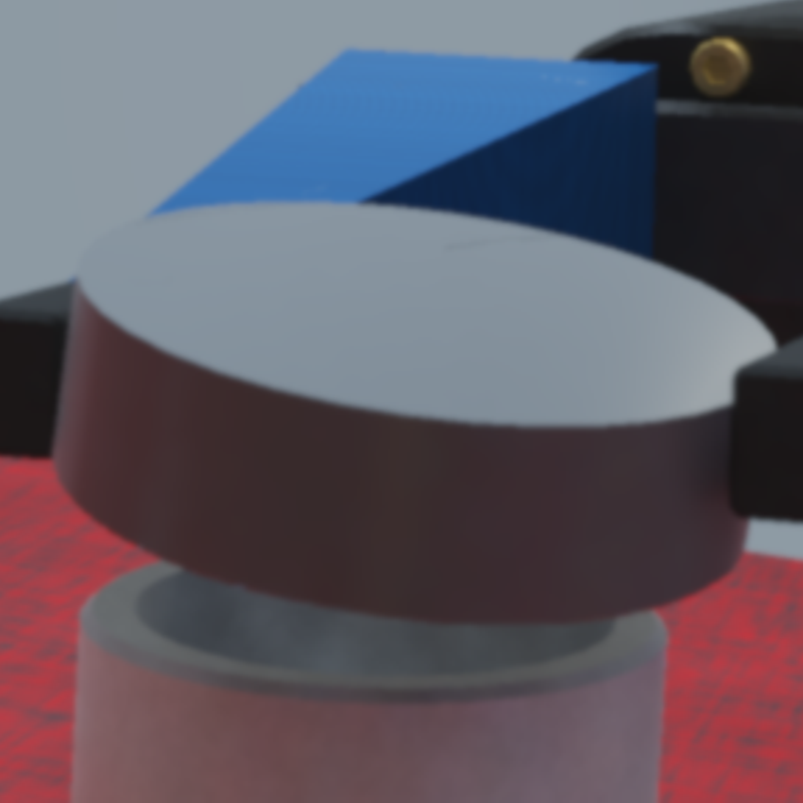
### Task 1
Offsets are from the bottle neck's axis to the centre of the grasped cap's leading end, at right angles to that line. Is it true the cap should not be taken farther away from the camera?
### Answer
No
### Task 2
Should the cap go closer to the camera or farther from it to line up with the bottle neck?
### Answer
Farther
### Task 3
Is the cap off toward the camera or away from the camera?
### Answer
toward the camera
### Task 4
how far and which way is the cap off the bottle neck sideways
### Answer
1 mm right
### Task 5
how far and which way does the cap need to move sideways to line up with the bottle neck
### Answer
1 mm left
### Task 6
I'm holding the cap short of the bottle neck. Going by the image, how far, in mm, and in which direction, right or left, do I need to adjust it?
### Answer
1 mm, left
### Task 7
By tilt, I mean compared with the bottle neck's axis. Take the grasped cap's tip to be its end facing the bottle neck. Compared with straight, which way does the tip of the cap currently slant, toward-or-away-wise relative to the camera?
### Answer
Away from the camera
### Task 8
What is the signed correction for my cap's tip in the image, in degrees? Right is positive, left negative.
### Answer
4.9°
